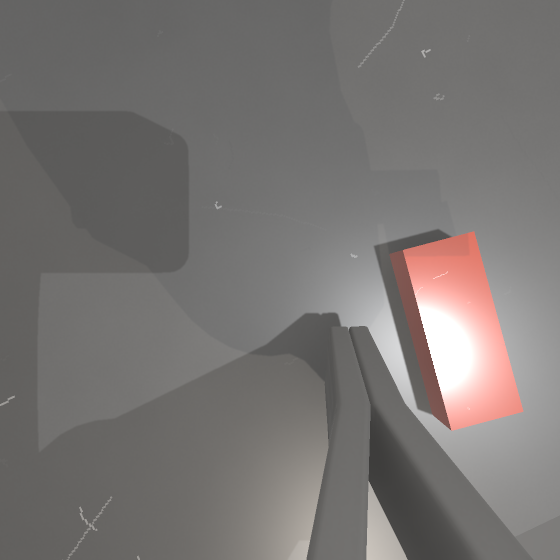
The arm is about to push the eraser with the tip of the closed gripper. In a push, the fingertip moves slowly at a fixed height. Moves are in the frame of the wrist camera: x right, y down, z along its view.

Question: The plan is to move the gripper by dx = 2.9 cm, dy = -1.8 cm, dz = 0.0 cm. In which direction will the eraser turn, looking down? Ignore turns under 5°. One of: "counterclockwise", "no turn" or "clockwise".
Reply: clockwise
